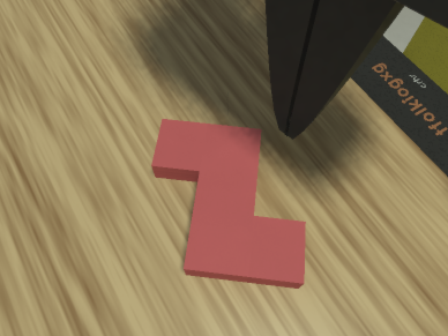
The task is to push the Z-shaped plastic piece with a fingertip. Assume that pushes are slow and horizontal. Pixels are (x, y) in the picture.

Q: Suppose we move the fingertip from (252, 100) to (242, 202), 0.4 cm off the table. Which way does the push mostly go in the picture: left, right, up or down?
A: down

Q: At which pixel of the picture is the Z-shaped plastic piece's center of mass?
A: (225, 198)

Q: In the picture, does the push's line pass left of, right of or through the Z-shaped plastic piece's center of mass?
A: Right of it

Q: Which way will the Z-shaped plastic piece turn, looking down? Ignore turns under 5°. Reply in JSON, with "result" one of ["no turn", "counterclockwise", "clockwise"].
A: {"result": "clockwise"}
